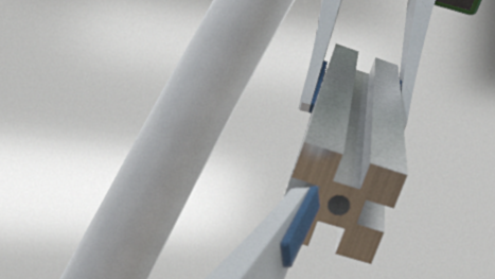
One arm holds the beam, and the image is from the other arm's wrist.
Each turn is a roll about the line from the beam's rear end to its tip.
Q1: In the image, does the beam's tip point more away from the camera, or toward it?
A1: Toward
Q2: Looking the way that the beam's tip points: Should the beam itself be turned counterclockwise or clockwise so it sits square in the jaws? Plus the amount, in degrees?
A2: 4.9 degrees clockwise
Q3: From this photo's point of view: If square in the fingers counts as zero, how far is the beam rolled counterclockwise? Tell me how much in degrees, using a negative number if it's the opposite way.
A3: -4.9
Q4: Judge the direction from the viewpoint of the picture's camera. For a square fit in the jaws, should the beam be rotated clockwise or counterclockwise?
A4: Counterclockwise
